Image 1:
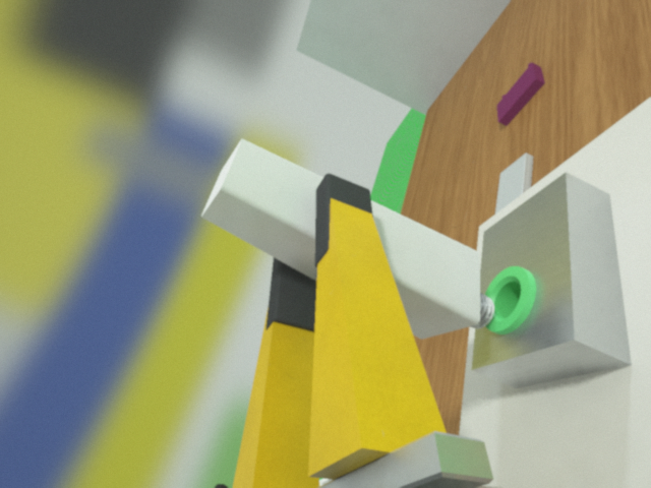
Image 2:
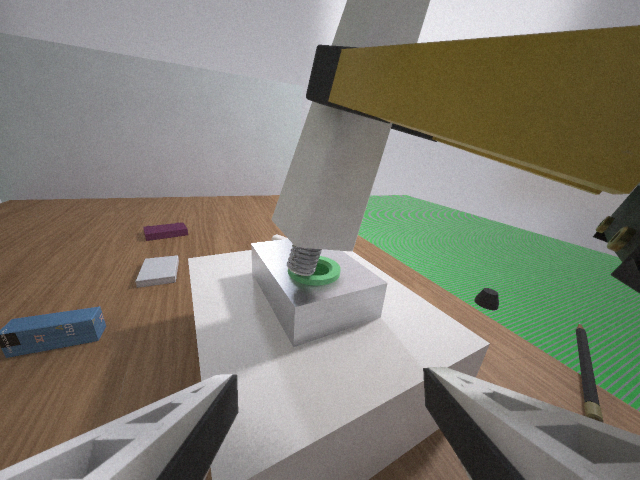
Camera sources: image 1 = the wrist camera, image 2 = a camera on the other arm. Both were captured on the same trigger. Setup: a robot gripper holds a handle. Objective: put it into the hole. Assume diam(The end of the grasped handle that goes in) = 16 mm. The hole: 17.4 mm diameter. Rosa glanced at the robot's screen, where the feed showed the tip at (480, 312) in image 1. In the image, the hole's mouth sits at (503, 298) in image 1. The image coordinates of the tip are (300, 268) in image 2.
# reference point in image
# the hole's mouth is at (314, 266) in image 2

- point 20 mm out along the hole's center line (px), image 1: (463, 280)
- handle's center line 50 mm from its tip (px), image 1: (394, 268)
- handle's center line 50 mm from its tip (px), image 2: (330, 176)
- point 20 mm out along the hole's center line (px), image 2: (316, 233)
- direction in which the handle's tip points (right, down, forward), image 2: [-0.31, 0.90, 0.31]
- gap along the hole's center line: 3.0 mm
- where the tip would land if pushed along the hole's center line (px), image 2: (300, 273)
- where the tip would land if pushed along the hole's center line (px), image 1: (486, 315)
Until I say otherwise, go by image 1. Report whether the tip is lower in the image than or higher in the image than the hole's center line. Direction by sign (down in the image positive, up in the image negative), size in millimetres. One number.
9.8
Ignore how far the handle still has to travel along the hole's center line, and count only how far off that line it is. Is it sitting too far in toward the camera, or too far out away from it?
Too far out away from it
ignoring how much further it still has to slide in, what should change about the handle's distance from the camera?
make it closer
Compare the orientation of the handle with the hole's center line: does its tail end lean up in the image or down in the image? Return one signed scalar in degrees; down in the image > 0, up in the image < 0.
-3
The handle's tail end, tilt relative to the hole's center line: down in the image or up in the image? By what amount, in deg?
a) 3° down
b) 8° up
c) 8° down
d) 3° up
d
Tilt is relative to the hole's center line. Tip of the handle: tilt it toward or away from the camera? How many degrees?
Toward, 14°
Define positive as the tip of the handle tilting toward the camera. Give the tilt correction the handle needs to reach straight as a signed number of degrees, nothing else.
14
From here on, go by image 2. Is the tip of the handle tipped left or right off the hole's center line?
left
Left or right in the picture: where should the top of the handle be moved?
Left
